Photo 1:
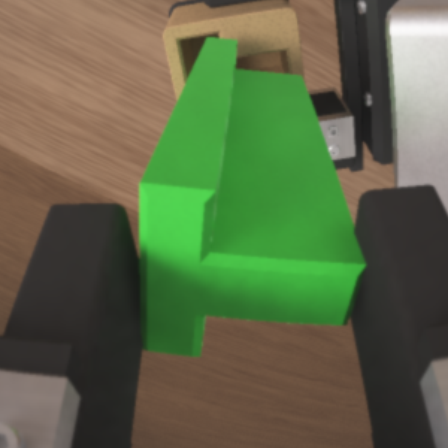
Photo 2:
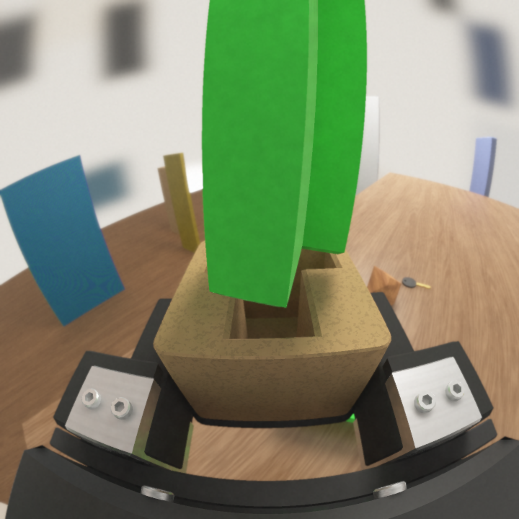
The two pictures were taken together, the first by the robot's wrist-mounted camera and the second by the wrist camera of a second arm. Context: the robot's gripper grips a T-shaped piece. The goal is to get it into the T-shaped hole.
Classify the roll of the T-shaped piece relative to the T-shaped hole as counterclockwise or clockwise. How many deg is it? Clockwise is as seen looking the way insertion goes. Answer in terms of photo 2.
Clockwise, 14°

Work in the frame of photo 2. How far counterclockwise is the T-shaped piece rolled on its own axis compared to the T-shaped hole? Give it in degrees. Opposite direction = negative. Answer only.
-14

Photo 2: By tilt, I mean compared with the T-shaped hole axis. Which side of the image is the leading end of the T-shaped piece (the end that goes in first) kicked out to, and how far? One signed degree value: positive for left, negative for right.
5°

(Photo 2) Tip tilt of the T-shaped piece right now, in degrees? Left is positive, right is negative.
+5°

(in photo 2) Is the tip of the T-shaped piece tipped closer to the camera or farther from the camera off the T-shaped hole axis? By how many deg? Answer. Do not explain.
Closer, 3°

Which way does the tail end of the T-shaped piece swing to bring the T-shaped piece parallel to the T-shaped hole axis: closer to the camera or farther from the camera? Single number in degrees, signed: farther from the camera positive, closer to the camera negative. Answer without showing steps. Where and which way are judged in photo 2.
-3

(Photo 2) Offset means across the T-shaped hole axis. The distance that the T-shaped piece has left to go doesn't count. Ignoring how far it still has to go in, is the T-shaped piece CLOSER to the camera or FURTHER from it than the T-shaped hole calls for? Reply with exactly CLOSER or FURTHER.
CLOSER

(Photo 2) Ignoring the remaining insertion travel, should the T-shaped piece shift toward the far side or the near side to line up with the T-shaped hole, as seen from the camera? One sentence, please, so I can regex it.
It should shift toward the far side.
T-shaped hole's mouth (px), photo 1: (239, 80)
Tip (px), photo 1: (251, 87)
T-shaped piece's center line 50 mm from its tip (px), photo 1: (251, 154)
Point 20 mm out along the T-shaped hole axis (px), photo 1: (241, 104)
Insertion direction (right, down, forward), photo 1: [0.02, -0.42, 0.91]
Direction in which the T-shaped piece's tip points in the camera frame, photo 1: [0.08, -0.35, 0.93]
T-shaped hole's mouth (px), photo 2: (270, 277)
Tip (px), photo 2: (269, 258)
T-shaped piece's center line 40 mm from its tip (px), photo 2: (281, 44)
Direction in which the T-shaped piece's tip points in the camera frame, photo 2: [-0.04, 0.88, 0.48]
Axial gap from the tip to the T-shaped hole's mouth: 7 mm
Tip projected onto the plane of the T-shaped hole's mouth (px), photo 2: (270, 288)
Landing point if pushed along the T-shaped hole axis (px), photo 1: (250, 79)

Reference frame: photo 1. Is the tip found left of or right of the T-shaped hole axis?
Right

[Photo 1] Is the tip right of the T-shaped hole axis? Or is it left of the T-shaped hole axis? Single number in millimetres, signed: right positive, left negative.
+4
